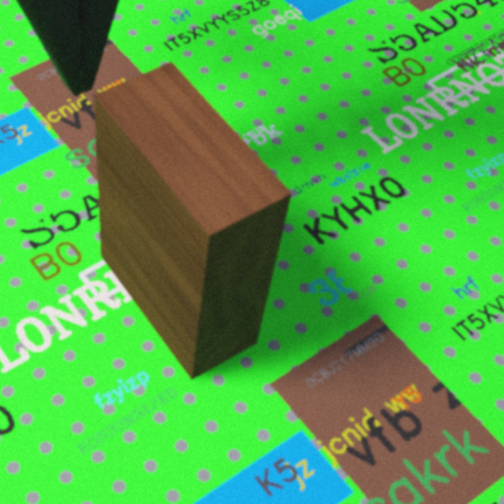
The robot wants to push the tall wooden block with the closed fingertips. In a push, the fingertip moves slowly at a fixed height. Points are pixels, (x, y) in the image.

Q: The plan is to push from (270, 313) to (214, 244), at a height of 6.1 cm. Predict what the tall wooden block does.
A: It slides along with almost no turn.
